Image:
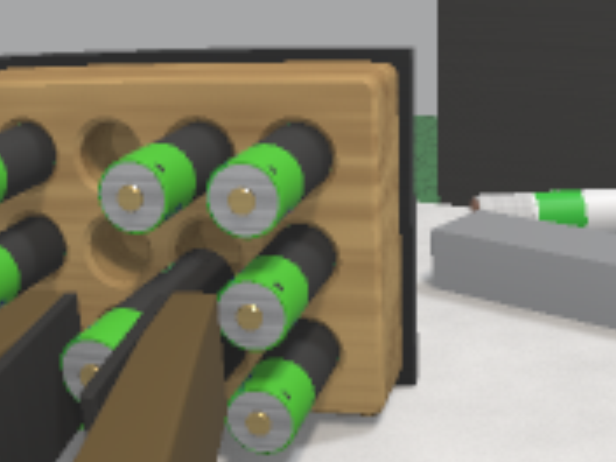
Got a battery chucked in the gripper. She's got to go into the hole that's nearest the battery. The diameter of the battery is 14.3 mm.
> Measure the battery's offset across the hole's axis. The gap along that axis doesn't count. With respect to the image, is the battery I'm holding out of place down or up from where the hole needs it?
down

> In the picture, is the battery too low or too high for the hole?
It's too low in the picture.

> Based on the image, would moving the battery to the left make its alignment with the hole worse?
No

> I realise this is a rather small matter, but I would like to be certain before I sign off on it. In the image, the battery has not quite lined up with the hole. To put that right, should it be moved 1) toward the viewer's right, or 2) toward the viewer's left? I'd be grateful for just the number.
2

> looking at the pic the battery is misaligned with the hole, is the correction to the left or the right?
to the left
